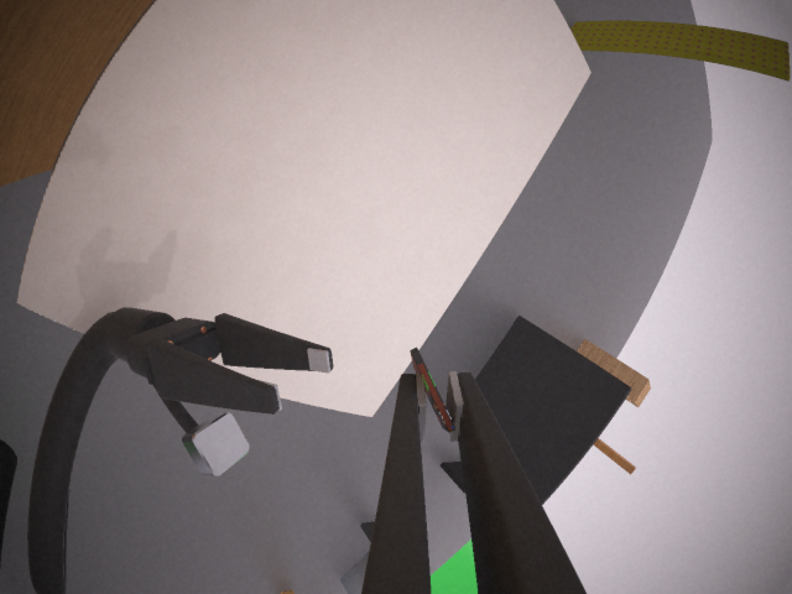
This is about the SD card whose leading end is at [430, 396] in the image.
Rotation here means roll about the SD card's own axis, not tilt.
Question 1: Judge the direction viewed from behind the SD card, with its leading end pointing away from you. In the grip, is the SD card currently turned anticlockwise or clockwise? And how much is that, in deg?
anticlockwise, 24°

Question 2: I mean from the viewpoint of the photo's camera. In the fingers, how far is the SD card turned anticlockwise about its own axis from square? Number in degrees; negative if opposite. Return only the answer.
24
